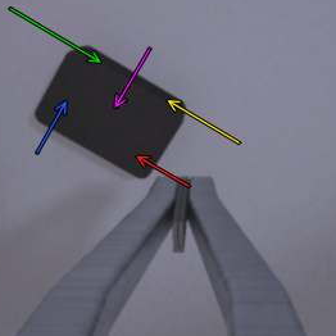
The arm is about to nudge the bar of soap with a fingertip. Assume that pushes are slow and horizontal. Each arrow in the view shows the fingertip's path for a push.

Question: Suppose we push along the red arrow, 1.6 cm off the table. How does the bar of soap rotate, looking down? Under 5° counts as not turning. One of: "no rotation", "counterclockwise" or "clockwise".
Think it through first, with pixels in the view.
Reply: The push goes from (188, 186) to (137, 156).
In the view, it goes mostly left.
The center of mass is at (113, 111).
The push's line passes below the center of mass.
Pushing left, below the center of mass, turns it clockwise.
Answer: clockwise
